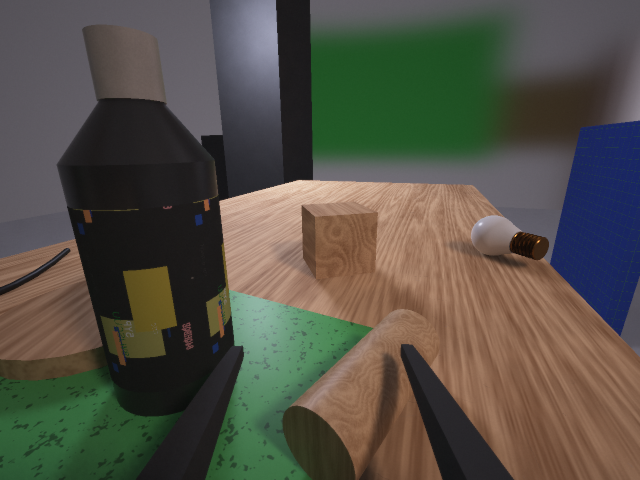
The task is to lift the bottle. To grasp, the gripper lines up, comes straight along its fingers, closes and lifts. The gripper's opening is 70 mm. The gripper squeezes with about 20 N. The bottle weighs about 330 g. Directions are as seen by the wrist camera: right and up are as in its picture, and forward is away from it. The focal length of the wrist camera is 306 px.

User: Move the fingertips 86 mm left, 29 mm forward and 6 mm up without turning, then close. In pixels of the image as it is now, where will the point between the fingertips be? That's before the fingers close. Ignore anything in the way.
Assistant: (162, 319)

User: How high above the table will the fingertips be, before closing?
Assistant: 40 mm

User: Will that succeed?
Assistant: Yes

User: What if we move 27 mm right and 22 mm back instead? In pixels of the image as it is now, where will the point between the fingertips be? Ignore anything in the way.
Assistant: (394, 370)

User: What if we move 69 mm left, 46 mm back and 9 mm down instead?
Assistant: (88, 436)

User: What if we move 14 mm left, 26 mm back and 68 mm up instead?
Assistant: (282, 186)

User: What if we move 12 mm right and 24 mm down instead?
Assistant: (349, 403)
